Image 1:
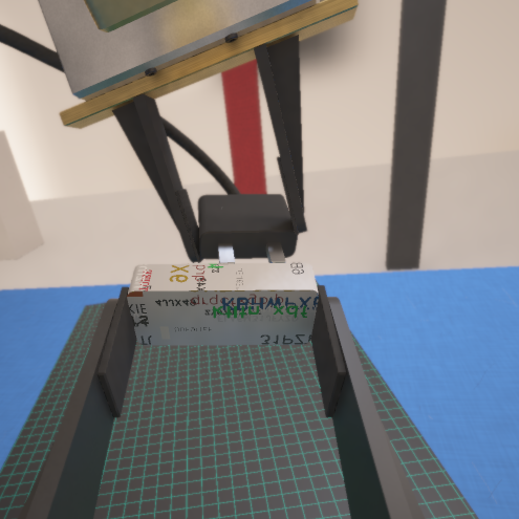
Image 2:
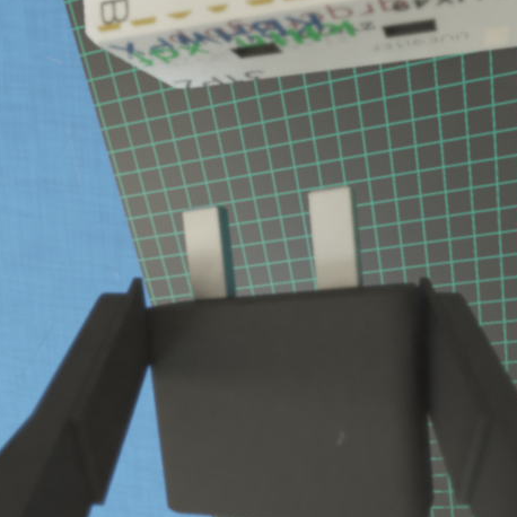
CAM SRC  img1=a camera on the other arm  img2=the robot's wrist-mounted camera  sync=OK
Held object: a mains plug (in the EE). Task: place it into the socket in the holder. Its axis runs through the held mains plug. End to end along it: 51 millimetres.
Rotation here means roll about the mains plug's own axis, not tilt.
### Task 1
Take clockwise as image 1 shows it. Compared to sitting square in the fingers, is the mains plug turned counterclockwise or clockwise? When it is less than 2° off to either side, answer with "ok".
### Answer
Clockwise
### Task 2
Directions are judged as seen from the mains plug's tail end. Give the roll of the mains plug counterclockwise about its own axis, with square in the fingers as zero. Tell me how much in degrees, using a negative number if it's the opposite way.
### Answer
+21
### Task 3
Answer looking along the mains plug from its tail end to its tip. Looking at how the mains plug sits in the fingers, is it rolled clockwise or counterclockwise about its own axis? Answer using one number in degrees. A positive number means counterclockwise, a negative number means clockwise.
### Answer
+21
